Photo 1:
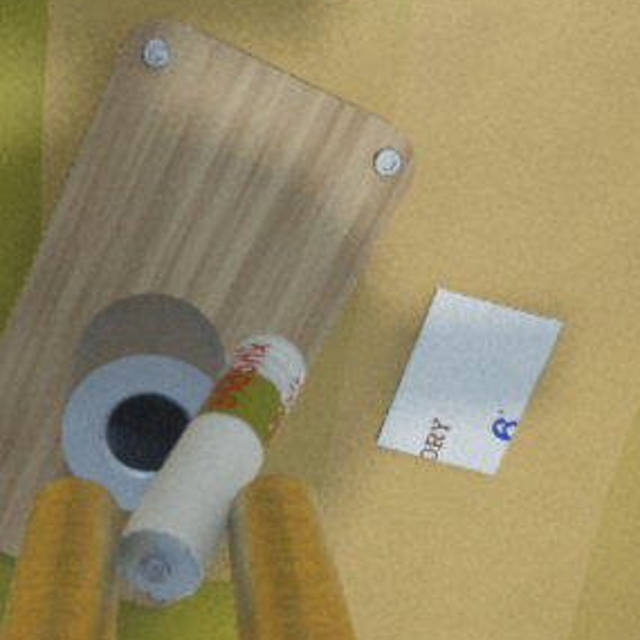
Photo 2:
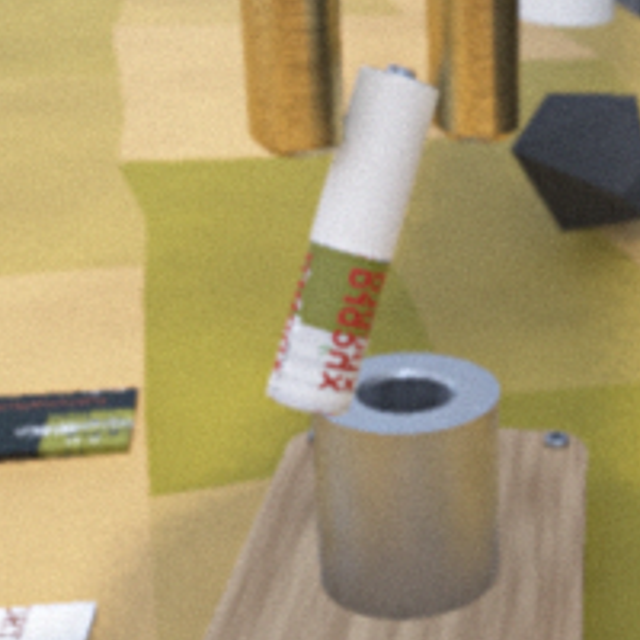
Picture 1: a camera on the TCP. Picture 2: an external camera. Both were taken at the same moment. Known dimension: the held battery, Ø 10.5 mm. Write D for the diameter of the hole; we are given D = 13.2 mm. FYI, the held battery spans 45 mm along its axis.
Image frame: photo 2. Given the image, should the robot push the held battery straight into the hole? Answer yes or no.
No. Tilt the held battery's back end 17° left and 17° to the near side, pivoting on its tip. Move the held battery 13 mm right and 19 mm to the far side. Then guide it straight in.
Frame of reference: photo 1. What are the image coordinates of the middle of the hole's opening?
[148, 436]
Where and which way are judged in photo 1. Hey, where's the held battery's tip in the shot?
[270, 364]
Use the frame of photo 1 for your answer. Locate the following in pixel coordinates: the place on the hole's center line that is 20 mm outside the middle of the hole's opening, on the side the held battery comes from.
[145, 497]
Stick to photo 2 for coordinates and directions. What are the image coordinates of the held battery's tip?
[307, 404]
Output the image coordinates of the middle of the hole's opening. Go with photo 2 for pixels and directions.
[406, 391]
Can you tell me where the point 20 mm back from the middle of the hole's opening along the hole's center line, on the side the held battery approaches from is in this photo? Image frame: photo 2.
[403, 263]
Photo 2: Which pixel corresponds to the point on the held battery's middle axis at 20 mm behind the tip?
[349, 256]
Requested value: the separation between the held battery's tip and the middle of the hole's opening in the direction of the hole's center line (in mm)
8 mm
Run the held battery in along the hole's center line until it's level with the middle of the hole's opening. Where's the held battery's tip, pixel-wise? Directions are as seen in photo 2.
[310, 458]
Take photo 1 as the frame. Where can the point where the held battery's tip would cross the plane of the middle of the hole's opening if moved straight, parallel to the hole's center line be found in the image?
[265, 345]
